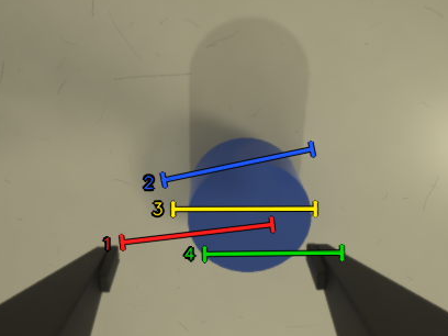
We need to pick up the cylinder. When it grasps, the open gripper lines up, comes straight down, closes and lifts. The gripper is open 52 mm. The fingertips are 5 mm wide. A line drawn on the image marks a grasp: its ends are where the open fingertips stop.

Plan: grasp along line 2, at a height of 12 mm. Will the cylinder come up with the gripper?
No.
